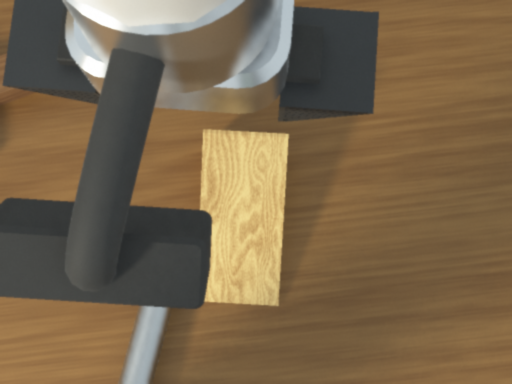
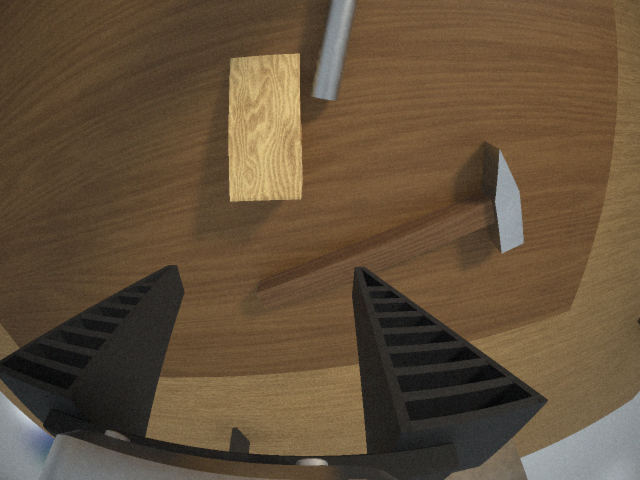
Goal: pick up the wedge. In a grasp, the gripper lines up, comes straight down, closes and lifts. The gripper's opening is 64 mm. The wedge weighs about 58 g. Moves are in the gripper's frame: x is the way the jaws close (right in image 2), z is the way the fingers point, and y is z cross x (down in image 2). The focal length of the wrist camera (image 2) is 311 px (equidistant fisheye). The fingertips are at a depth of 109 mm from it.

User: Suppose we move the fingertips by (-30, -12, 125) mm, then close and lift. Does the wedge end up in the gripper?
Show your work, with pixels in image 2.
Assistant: Open fingertips: (203, 158) and (291, 155)
Their height above the table: 18 mm
Way in: a finger hits the wedge at (293, 170).
Answer: No.
